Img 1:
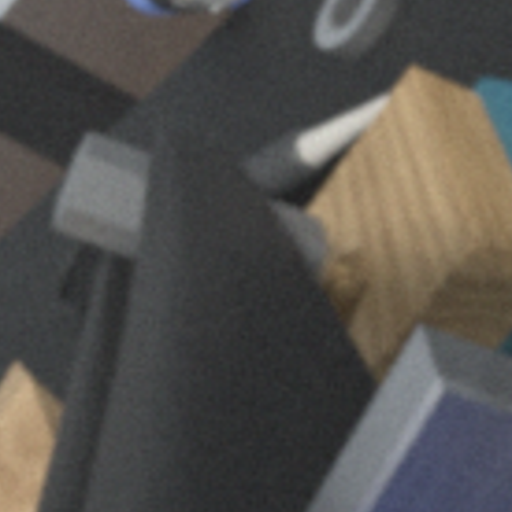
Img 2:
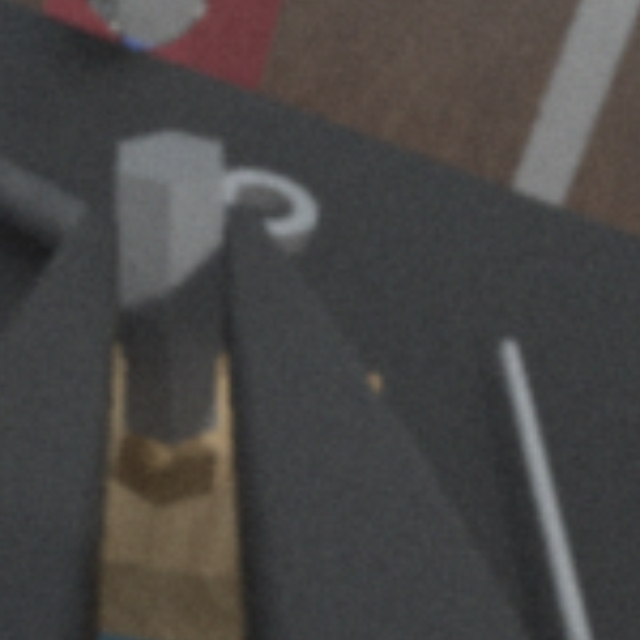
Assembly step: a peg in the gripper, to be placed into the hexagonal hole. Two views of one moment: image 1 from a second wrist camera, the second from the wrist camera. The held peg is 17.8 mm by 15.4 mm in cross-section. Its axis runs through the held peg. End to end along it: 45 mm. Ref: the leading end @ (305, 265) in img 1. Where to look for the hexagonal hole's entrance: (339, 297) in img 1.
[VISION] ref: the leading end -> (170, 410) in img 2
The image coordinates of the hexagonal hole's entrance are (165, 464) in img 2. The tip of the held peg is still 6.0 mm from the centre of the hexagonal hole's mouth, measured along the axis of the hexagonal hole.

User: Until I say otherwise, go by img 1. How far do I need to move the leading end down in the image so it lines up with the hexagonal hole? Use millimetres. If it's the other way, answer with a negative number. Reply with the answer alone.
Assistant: +3.1

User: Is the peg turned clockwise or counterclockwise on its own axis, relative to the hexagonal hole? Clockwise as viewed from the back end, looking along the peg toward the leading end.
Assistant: Counterclockwise

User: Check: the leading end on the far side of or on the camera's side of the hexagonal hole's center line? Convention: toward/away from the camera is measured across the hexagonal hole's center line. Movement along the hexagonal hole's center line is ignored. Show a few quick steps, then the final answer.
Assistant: Img 1: leading end at (305, 265), hexagonal hole at (339, 297)
Img 2: leading end at (170, 410), hexagonal hole at (165, 464)
Let g be the gap along the axis, d the offset away from img 1's camera, and s the offset downward in img 1
s ≈ -3.1 mm
In img 1 it looks 7.3 mm out along the axis: 0.9 g + 0.44 d = 7.3
In img 2 it looks 0.3 mm across the axis (right is positive): -0.53 d - 0.85 s = 0.3
Solving: g = 6.0 mm, d = 4.4 mm
=> Far side

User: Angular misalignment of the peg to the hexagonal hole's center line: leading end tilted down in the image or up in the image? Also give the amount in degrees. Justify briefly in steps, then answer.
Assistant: Leading end at (305, 265)
30 mm back along its center line: (151, 209)
If it were straight, that would be at (155, 207)
The difference has a component of 3.0 px down in the image
At about 5.8 px/mm, that's 3.0 / 5.8 = 0.5 mm
Its back end leans asin(0.5 / 30) = 1° that way, so its leading end points up in the image
=> 1° up

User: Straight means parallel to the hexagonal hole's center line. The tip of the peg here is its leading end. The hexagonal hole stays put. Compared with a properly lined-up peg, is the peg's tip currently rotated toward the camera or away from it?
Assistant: The tip is rotated 5° toward the camera.

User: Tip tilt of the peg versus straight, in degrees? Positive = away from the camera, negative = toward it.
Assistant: -5°
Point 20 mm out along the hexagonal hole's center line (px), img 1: (239, 258)
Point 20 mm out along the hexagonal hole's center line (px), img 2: (172, 362)
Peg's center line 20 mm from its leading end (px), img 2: (170, 302)
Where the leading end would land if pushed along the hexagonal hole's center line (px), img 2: (168, 440)
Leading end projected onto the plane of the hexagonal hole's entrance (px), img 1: (334, 276)

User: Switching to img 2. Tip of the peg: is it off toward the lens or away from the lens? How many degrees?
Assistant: Toward the lens, 4°

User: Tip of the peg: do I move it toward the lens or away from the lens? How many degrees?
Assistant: Away from the lens, 4°
